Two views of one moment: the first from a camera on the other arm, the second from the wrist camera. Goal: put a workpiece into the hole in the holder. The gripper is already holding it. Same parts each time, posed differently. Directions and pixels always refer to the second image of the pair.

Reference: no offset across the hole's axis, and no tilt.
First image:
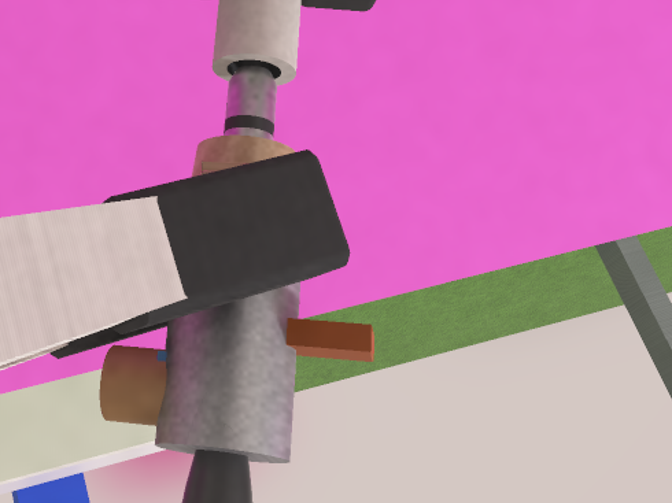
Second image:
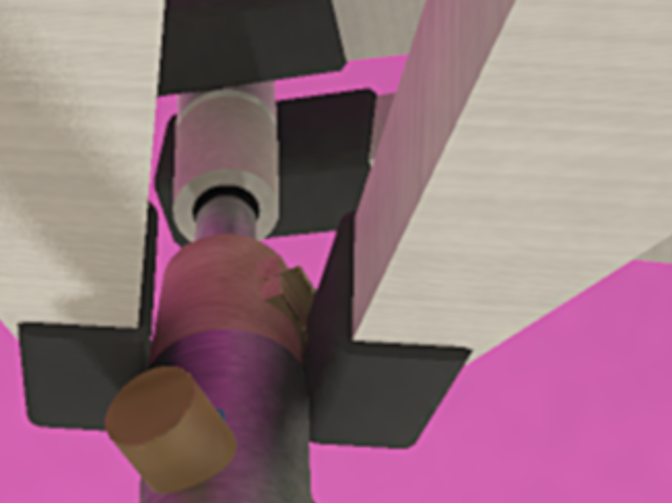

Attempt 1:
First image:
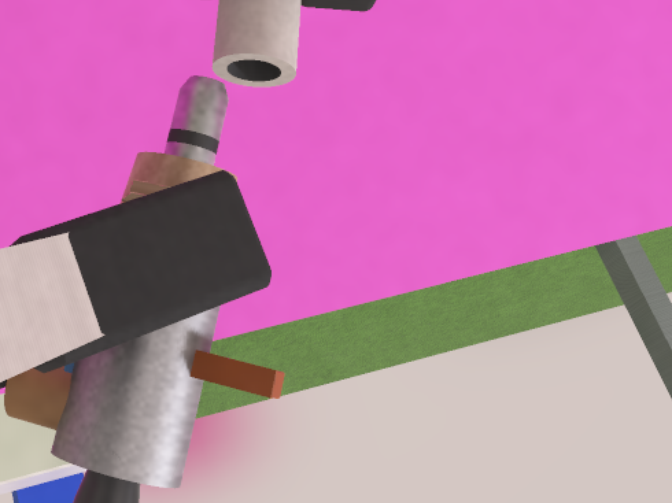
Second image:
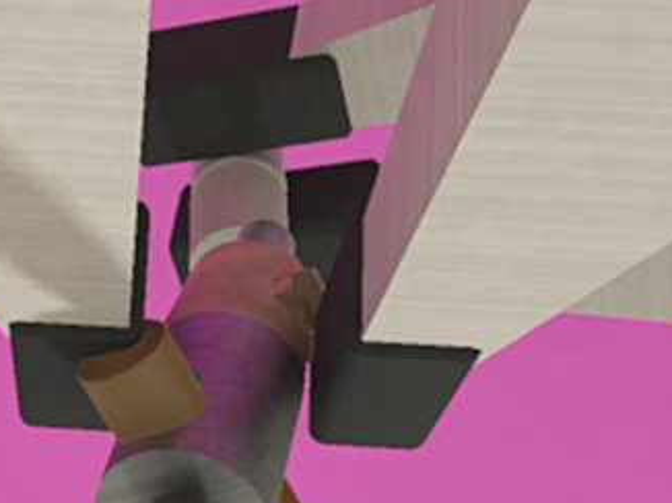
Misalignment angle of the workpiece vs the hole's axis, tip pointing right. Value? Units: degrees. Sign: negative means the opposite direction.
10
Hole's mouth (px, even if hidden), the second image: (239, 267)
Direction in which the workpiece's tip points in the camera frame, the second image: [0.26, -0.62, 0.74]
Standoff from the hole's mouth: 2.7 mm

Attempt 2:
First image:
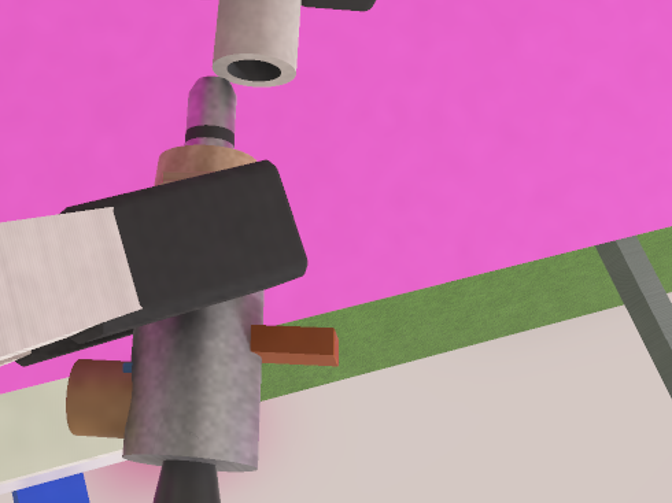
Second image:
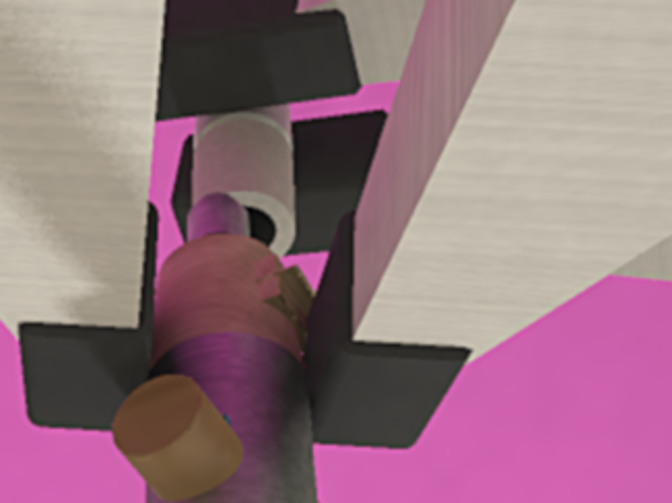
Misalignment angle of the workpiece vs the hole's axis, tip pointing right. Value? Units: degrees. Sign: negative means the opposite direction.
-2
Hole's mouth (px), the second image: (243, 231)
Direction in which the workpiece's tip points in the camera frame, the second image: [0.04, -0.76, 0.65]
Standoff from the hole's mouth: 1.2 mm

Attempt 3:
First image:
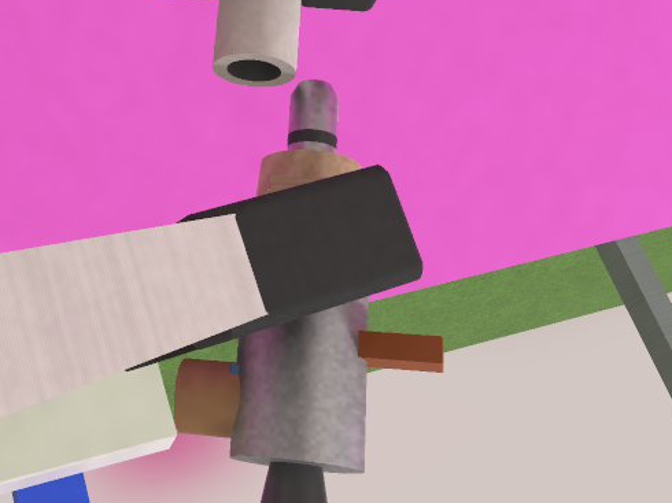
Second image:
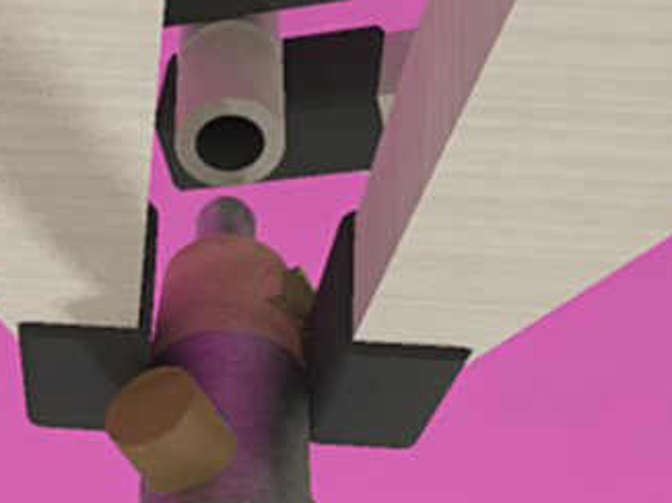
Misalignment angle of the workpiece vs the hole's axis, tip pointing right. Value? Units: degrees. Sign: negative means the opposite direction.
0
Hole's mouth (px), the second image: (229, 143)
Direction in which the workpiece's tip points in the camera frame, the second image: [0.08, -0.75, 0.66]
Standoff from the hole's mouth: 0.2 mm

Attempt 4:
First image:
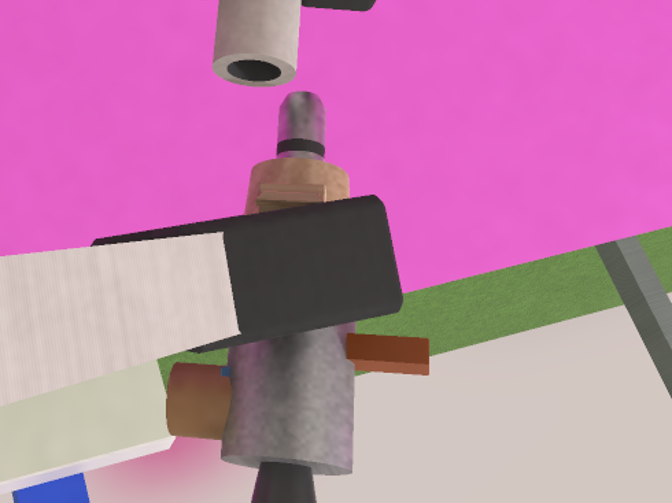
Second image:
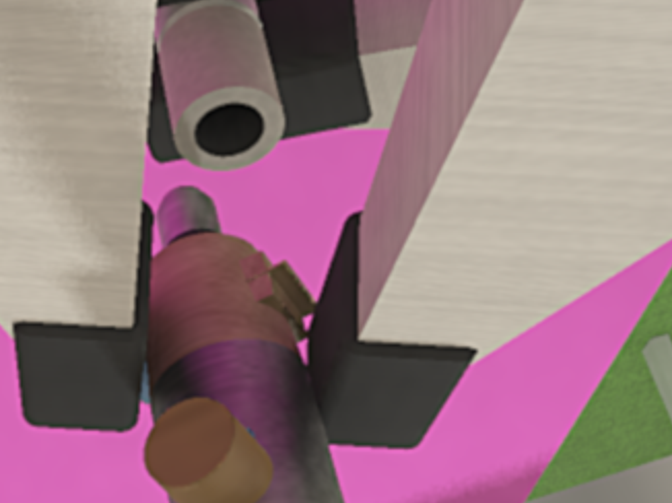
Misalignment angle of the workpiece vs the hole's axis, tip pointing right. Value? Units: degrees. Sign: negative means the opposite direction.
-2
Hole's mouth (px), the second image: (229, 130)
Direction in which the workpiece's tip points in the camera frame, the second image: [-0.12, -0.80, 0.59]
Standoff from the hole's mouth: 0.2 mm
